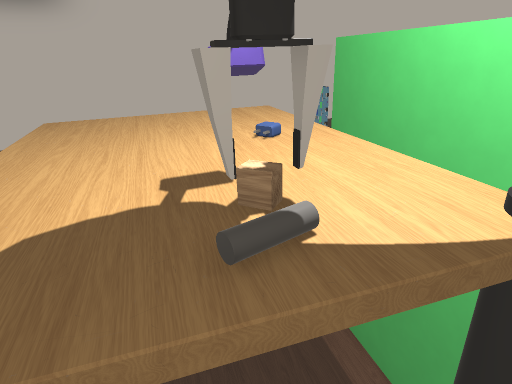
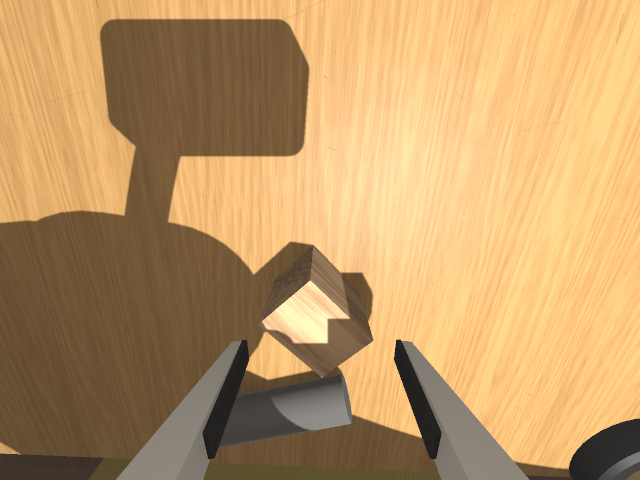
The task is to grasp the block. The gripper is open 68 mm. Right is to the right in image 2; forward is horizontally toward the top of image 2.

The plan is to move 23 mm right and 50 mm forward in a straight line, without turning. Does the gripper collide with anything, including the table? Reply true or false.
true
